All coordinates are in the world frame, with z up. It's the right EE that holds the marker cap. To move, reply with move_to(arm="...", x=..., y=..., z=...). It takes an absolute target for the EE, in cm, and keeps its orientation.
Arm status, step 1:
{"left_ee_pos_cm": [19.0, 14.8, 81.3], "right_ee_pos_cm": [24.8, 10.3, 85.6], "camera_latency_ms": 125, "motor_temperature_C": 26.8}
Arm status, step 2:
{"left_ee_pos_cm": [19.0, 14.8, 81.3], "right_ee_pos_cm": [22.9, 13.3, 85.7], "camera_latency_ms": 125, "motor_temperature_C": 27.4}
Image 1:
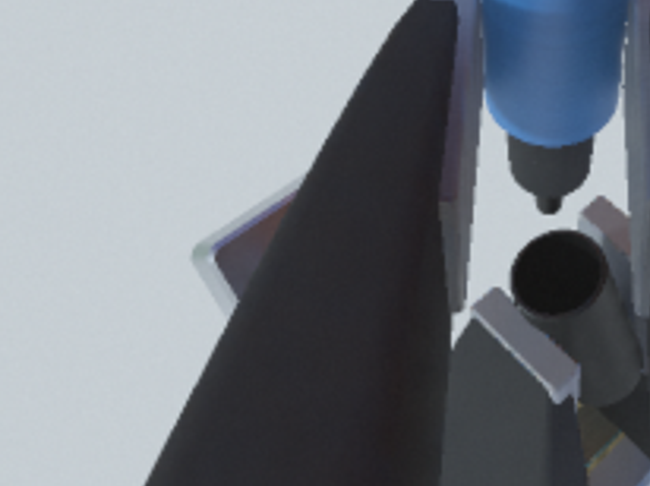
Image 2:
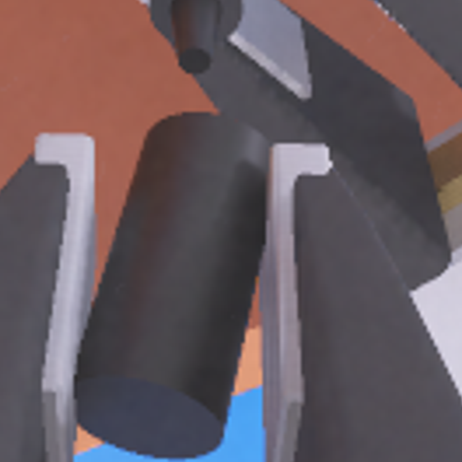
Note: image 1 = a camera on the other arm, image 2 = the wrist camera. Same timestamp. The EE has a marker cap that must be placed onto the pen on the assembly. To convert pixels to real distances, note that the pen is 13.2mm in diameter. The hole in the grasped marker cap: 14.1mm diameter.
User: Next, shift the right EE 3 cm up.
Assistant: move_to(arm="right", x=22.9, y=13.3, z=88.7)
